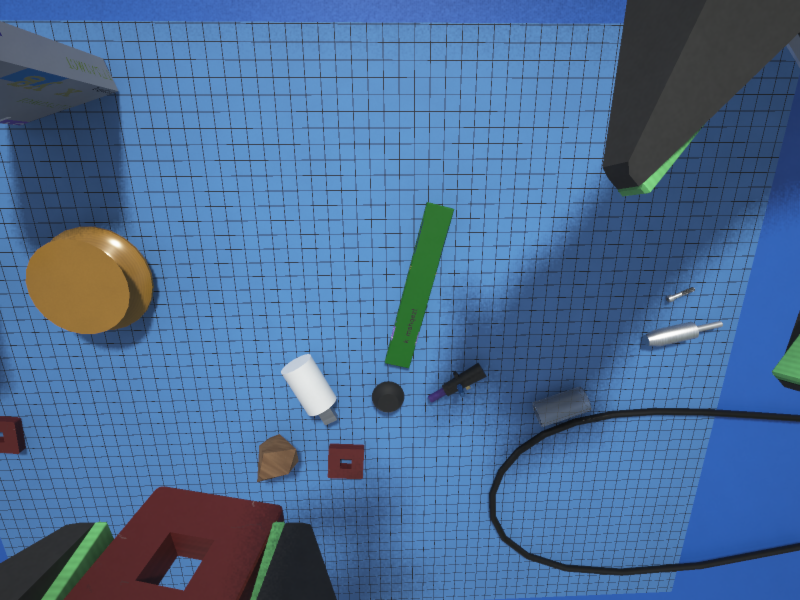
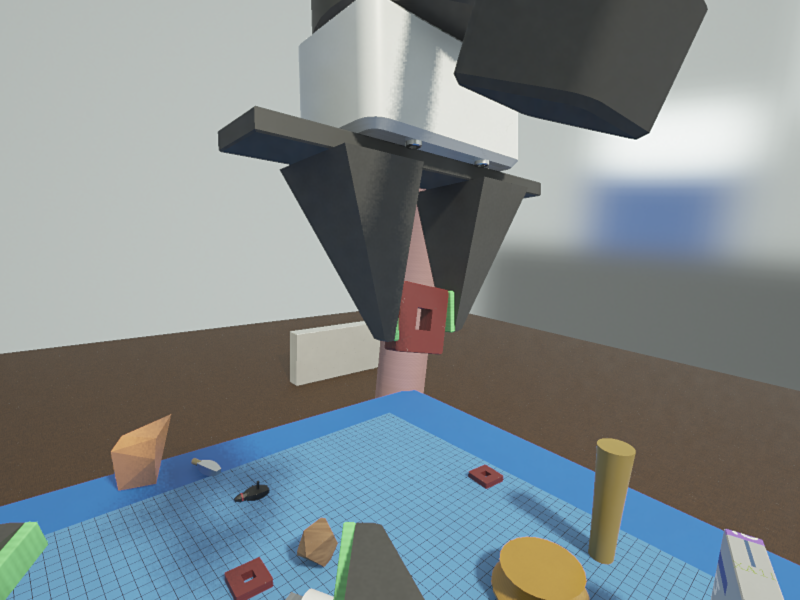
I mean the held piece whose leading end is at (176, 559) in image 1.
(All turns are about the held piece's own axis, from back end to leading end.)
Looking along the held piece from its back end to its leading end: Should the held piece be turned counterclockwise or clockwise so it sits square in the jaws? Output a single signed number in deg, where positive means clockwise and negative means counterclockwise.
10

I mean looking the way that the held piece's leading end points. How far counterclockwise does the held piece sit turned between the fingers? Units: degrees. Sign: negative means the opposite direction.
10
